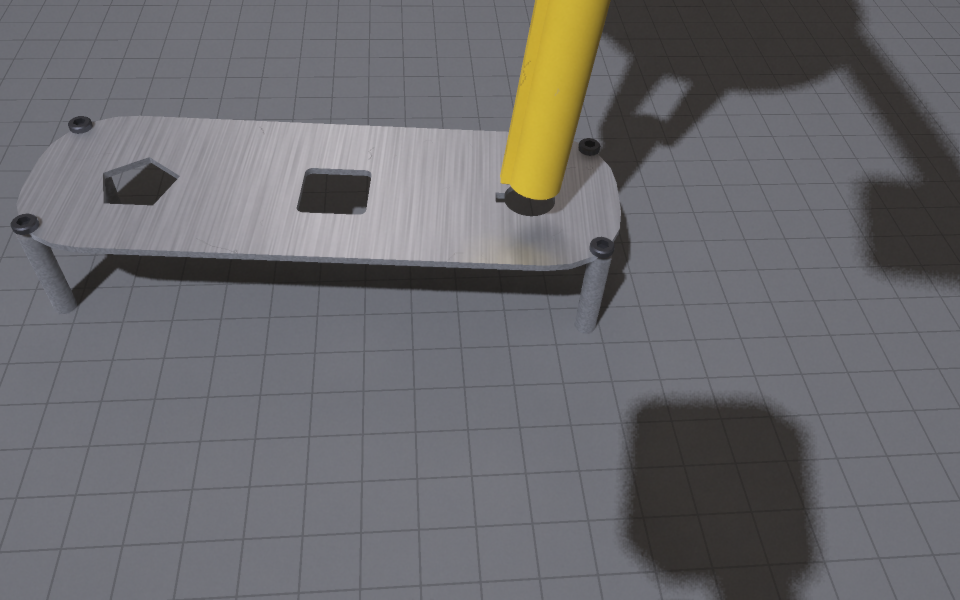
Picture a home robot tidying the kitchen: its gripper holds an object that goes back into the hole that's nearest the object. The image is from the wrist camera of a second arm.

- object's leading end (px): [534, 184]
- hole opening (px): [529, 198]
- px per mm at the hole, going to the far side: 2.9
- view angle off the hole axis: 49°
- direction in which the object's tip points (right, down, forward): [-0.15, 0.71, 0.69]
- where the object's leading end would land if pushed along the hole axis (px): [530, 213]

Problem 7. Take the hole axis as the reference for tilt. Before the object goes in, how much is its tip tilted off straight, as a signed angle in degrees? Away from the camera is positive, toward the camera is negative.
-5°

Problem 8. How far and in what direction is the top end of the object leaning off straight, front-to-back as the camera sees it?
5° away from the camera

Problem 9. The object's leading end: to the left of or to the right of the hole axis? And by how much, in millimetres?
1 mm right

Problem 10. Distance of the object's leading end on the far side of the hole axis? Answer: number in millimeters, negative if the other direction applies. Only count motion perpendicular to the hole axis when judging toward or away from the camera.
-5

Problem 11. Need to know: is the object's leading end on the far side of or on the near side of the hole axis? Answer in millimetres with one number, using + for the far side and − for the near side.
-5
